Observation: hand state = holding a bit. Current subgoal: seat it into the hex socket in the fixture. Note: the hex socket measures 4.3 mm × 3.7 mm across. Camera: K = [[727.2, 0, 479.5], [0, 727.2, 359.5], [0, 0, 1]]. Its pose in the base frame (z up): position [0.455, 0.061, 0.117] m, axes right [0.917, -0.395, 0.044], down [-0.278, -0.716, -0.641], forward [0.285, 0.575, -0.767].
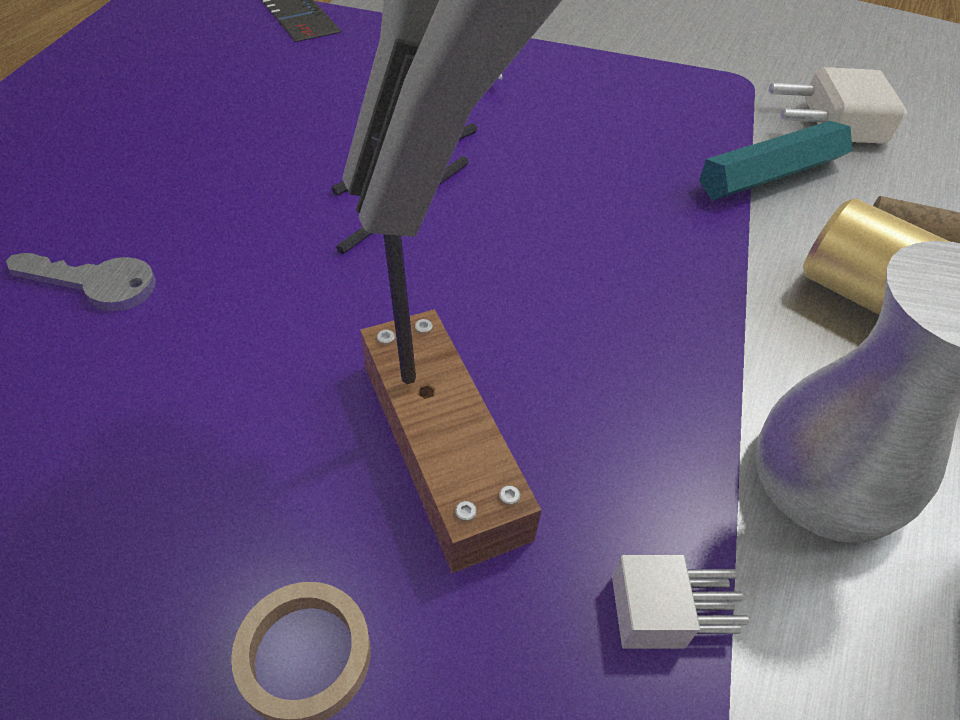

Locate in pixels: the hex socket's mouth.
(426, 391)

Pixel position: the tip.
(409, 379)

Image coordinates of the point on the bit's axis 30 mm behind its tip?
(397, 282)

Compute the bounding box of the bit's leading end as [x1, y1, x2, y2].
[401, 374, 416, 384]

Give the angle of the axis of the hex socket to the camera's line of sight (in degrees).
37°

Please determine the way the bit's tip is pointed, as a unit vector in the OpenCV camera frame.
[0.01, 0.72, 0.69]

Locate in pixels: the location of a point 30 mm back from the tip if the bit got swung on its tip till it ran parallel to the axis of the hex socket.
(404, 292)

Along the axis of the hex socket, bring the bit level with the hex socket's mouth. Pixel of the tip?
(409, 385)

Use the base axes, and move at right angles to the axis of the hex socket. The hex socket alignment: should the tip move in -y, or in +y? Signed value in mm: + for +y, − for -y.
-3

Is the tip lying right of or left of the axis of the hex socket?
left

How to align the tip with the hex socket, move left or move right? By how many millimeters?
right, 4 mm

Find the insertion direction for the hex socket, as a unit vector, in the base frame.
[0.00, 0.00, -1.00]

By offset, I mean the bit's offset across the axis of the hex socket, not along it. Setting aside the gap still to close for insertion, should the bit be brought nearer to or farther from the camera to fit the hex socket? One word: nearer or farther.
nearer

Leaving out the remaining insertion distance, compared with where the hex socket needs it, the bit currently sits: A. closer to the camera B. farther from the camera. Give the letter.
B

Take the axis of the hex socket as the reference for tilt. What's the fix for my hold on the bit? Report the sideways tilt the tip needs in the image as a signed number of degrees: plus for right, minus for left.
-3°

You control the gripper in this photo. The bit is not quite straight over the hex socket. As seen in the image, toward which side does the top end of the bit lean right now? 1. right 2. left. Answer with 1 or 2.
2

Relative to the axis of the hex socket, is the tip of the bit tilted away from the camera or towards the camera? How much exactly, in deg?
towards, 7°

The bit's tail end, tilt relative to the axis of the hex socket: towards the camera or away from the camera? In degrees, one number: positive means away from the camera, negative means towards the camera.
7

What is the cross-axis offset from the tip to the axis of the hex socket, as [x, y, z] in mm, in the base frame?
[3.2, -3.2, 0.0]
